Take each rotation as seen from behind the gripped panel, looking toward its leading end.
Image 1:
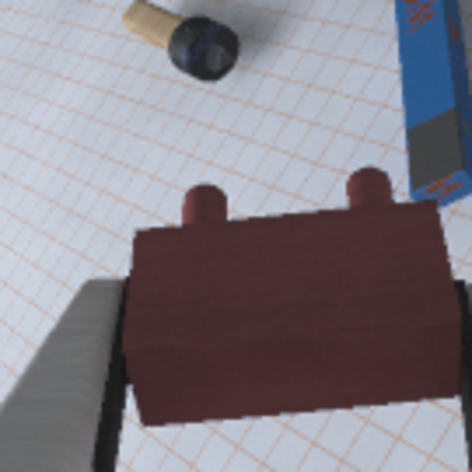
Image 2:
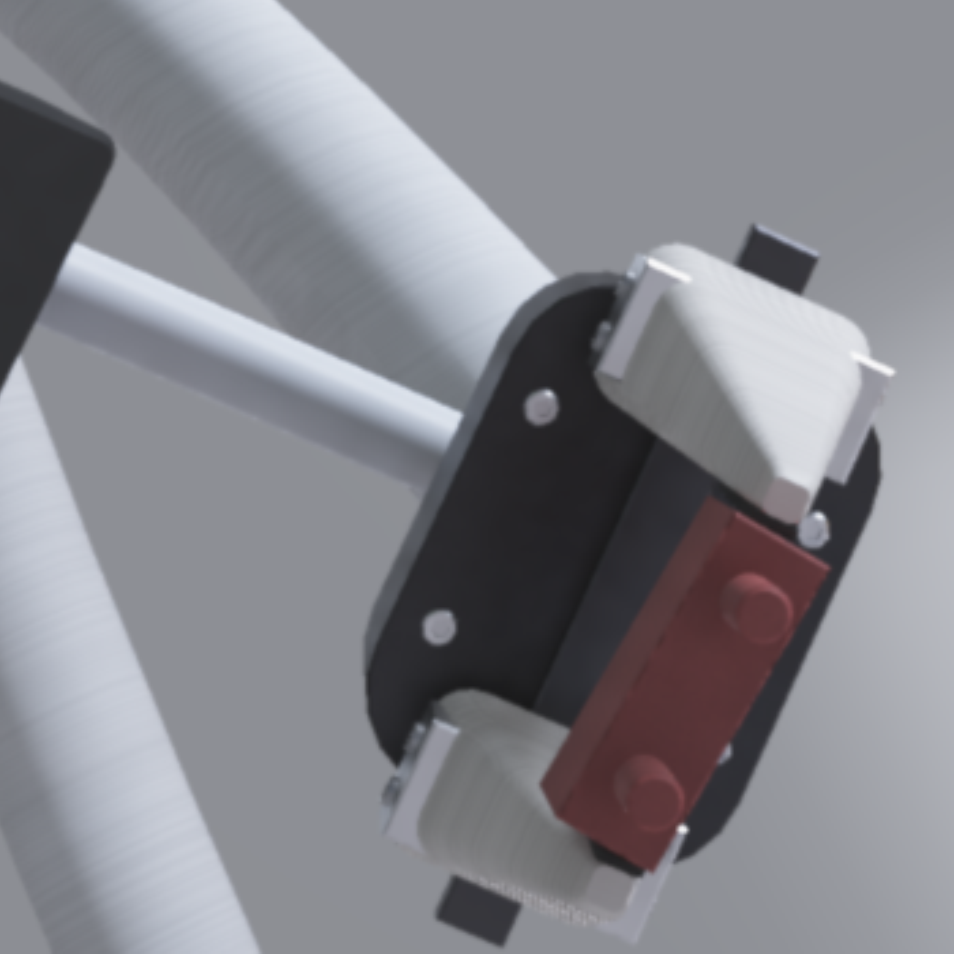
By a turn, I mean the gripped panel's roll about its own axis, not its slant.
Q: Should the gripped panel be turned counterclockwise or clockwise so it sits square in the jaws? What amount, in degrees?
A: clockwise, 6°

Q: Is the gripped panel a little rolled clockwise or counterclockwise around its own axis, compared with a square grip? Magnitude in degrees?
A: counterclockwise, 6°
